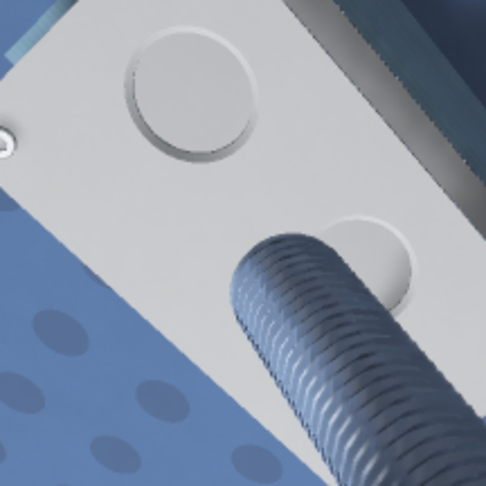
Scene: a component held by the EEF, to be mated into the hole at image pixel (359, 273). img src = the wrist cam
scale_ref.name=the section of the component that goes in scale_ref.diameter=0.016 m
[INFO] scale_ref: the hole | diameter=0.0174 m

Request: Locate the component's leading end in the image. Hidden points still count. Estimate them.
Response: (288, 290)

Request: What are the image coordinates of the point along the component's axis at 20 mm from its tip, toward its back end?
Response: (336, 355)

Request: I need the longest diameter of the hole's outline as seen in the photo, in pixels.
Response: 106

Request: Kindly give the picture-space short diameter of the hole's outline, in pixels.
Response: 100

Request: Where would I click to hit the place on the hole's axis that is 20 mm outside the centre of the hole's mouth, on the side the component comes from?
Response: (362, 322)

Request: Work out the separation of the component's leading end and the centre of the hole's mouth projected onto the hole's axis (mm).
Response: 41

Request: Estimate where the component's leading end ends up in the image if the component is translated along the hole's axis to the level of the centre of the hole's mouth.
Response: (295, 192)

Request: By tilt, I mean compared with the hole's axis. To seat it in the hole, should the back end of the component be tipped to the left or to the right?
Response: left

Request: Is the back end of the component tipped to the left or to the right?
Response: right

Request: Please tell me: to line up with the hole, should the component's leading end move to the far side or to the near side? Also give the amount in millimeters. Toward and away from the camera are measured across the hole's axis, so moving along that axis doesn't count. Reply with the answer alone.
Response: 13 mm to the far side

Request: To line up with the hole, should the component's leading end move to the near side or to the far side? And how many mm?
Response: 13 mm to the far side
